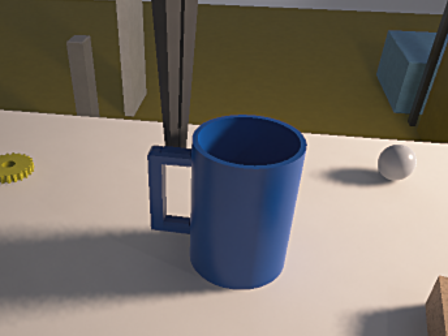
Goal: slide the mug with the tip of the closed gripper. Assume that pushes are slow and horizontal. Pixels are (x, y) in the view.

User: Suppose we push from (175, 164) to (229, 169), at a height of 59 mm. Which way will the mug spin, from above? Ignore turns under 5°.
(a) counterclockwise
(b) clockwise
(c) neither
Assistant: b
